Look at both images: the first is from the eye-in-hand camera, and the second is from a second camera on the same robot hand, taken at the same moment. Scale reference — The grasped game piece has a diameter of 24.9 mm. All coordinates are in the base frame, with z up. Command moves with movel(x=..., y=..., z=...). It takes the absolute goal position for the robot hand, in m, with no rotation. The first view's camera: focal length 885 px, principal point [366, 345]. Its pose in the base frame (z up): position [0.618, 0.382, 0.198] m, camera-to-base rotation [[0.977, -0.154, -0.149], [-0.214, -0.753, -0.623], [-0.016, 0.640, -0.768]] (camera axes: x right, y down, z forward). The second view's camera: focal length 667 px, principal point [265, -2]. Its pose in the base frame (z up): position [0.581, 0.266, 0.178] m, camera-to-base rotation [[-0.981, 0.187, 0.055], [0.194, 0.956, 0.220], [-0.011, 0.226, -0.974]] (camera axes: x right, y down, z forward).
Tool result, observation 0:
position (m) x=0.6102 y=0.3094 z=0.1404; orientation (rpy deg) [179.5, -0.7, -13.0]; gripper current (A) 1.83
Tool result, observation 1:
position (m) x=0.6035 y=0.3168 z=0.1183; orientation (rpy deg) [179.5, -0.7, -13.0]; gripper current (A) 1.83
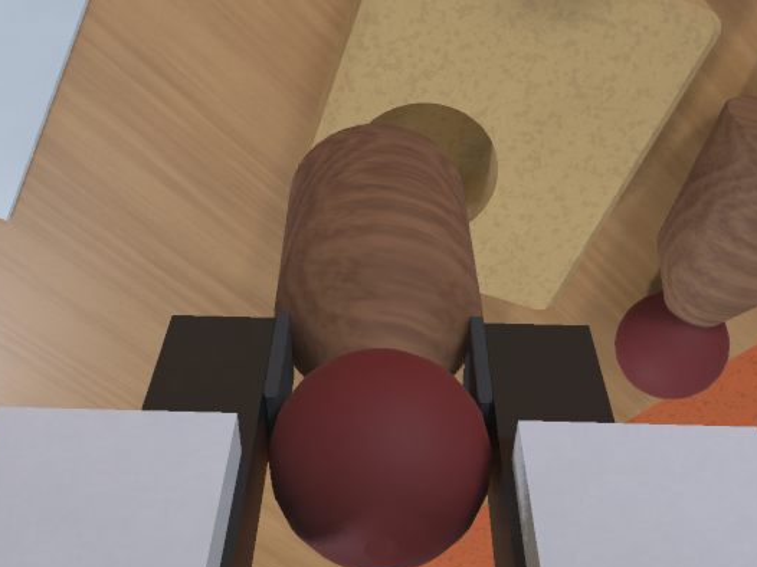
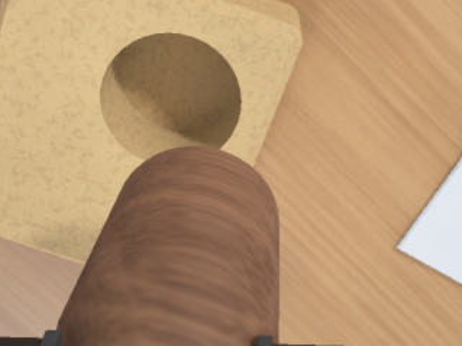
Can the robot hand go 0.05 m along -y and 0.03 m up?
movel(x=0.6035, y=0.2668, z=0.1483)
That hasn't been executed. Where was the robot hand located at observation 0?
x=0.6102 y=0.3094 z=0.1404
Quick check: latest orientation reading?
[179.5, -0.7, -13.0]
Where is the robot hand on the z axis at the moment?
0.1183 m
